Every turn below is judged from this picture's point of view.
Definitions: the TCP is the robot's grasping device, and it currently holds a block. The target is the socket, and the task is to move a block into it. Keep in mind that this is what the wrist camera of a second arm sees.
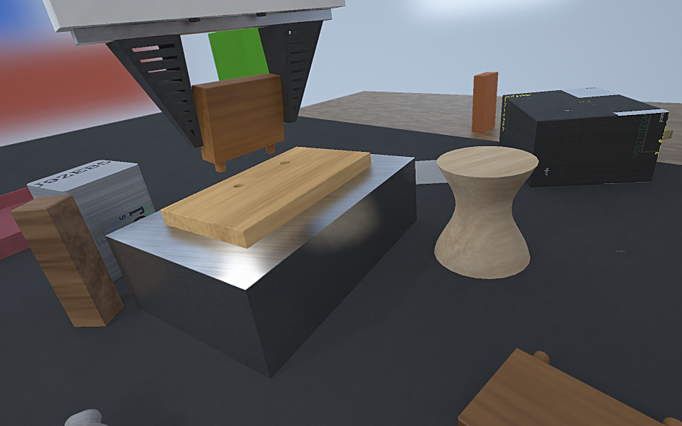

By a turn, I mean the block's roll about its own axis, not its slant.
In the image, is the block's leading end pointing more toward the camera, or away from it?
Away
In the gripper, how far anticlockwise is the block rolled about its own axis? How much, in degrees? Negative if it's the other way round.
16
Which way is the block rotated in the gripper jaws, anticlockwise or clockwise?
Anticlockwise
